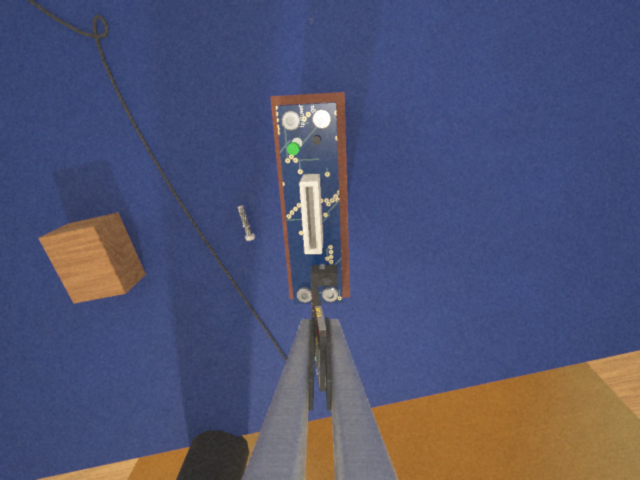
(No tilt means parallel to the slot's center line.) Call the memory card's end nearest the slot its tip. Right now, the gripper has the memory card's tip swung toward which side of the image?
Left
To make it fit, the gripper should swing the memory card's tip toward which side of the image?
Right
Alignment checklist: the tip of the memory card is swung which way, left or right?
left
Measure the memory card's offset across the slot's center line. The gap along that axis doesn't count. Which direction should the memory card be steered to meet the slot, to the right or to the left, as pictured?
It should be steered to the left.
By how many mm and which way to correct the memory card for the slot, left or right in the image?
6 mm left
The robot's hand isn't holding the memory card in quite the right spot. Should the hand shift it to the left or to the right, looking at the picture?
It should shift it to the left.
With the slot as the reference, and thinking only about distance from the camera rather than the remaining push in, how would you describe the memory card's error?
Further from the camera than the target
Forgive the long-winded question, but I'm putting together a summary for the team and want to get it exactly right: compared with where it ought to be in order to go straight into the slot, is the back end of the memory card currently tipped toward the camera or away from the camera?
Toward
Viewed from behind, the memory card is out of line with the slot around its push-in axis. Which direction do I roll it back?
Counterclockwise
